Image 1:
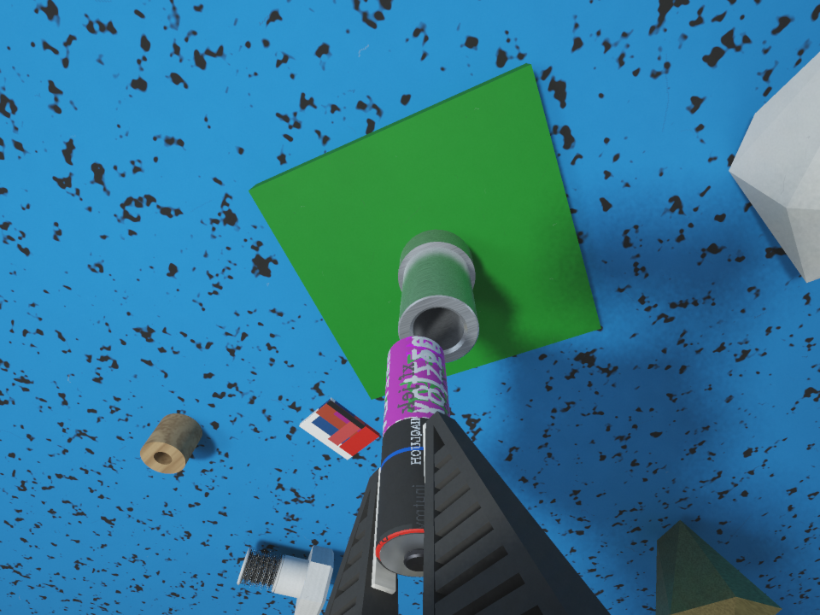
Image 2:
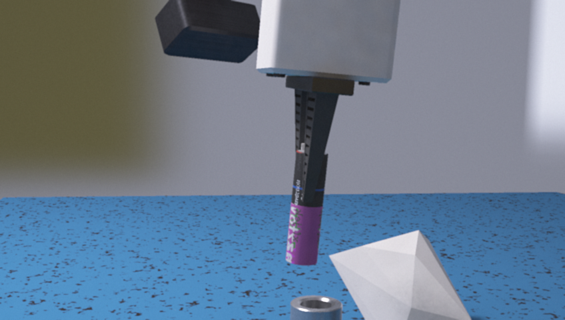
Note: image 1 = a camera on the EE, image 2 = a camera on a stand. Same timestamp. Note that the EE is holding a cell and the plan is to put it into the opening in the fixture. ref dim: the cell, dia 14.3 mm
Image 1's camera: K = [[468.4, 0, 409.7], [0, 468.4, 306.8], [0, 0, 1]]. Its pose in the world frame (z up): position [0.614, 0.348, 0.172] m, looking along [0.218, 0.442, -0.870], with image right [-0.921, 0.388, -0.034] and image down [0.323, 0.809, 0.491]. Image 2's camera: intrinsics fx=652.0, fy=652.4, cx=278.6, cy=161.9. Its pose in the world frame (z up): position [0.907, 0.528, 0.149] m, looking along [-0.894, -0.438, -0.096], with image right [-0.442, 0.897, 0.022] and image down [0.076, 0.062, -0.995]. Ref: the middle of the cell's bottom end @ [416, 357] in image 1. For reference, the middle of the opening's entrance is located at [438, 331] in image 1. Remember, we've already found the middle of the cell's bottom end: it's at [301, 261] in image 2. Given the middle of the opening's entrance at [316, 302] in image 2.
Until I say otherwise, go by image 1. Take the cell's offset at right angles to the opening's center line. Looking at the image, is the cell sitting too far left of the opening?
Yes
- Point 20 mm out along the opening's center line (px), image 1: [439, 373]
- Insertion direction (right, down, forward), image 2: [-0.02, 1.00, 0.10]
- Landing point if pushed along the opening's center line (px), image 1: [417, 318]
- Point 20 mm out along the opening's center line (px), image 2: [317, 259]
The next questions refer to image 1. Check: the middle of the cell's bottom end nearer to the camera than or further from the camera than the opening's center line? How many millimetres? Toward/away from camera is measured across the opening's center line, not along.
Nearer, 4.4 mm
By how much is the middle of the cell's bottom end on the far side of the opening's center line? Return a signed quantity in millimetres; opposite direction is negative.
-4.4
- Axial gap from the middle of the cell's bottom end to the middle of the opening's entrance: 19.3 mm
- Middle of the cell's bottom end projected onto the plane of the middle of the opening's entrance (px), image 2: [300, 303]
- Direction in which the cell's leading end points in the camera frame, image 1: [0.00, -0.55, 0.83]
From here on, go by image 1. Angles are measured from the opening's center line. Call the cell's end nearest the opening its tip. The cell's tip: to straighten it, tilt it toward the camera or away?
Away, by 4°.
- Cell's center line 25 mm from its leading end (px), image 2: [306, 207]
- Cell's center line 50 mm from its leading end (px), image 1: [419, 556]
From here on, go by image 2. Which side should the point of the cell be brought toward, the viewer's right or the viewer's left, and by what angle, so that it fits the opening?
The viewer's right, 4°
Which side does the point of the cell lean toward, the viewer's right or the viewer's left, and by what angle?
The viewer's left, 4°
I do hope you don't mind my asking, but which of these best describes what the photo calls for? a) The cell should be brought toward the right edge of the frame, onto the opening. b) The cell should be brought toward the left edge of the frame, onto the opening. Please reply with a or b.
a
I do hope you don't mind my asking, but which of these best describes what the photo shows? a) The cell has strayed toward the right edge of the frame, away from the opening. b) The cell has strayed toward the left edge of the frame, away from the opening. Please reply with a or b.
b
